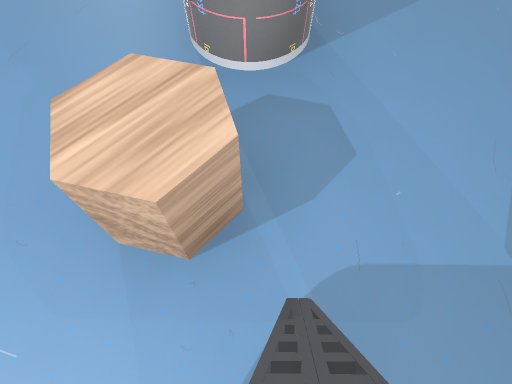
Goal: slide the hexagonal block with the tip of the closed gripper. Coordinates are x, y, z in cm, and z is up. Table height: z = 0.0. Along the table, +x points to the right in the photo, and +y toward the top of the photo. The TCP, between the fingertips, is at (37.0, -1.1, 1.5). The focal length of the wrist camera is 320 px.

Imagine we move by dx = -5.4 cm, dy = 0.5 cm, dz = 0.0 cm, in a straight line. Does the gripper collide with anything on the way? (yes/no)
no

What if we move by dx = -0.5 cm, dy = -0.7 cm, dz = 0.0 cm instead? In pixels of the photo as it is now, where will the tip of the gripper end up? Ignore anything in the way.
(281, 332)

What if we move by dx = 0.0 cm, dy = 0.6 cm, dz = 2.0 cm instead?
(306, 263)
